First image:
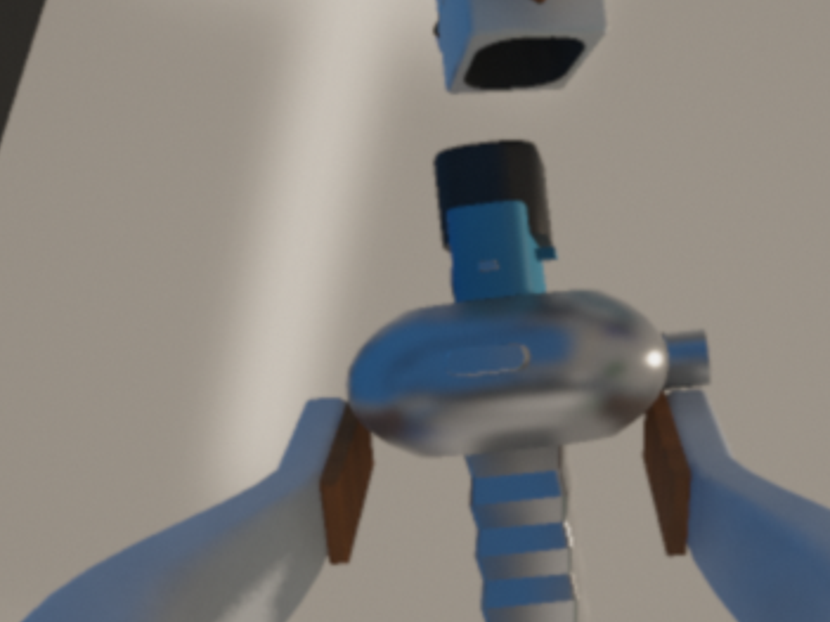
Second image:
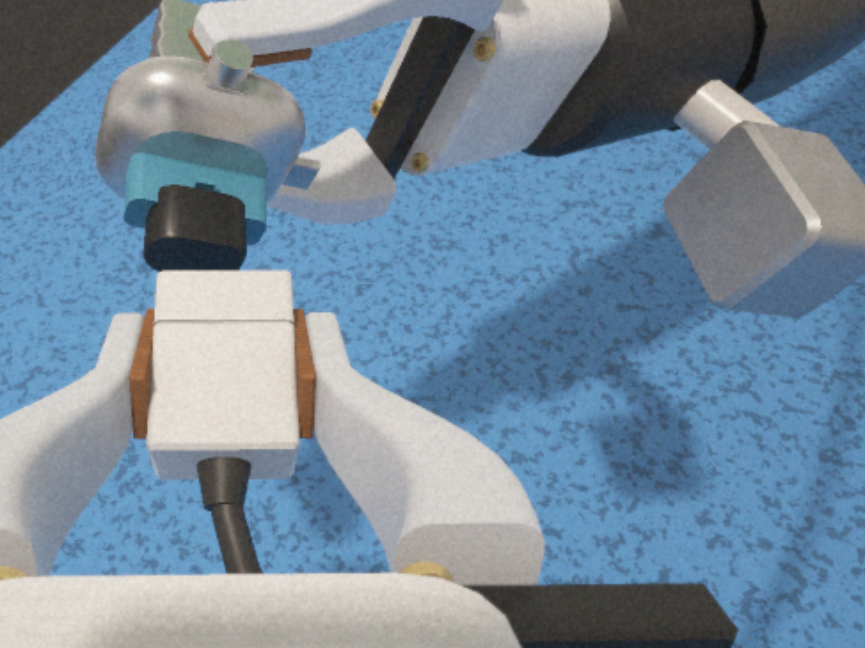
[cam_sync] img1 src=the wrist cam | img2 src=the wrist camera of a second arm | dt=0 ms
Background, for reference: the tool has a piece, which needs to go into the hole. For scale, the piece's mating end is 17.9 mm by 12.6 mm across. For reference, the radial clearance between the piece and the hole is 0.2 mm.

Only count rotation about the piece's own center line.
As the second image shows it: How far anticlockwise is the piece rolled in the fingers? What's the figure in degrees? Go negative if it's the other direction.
-6
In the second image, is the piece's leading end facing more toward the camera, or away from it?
toward
